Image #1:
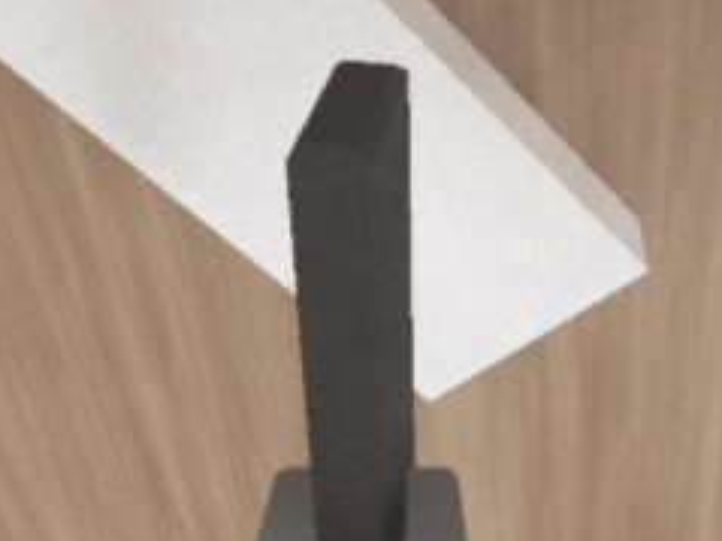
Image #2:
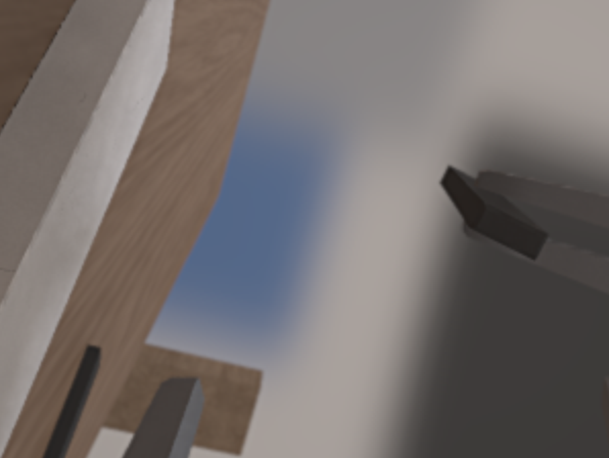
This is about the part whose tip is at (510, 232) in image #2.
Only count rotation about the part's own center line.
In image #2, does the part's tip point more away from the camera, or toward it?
Toward
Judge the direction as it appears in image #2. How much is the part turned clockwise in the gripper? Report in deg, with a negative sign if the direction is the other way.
10
